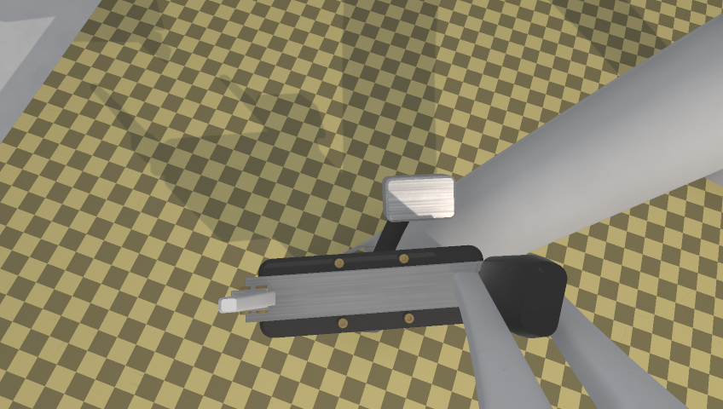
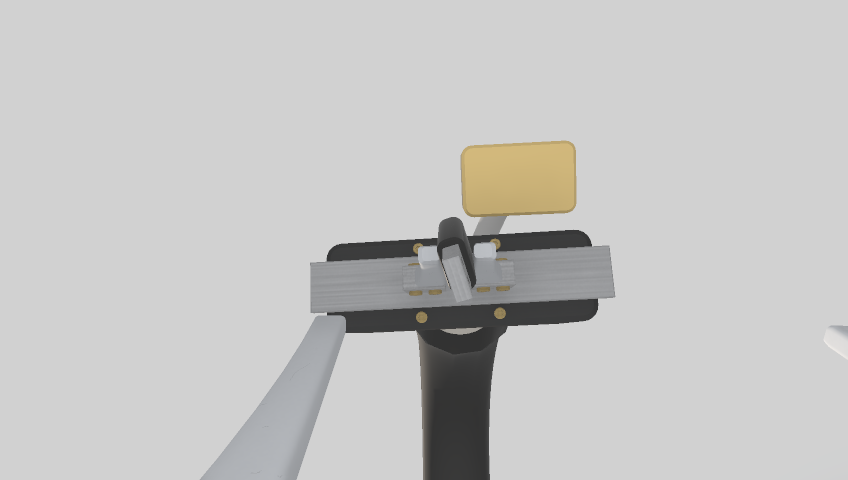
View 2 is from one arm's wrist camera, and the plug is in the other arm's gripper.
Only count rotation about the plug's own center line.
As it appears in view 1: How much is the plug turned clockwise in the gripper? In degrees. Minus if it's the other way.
14
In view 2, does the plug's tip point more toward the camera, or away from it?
toward
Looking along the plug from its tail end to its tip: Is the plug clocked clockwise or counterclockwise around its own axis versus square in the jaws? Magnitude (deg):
clockwise, 14°
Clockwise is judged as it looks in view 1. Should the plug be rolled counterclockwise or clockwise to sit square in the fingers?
counterclockwise
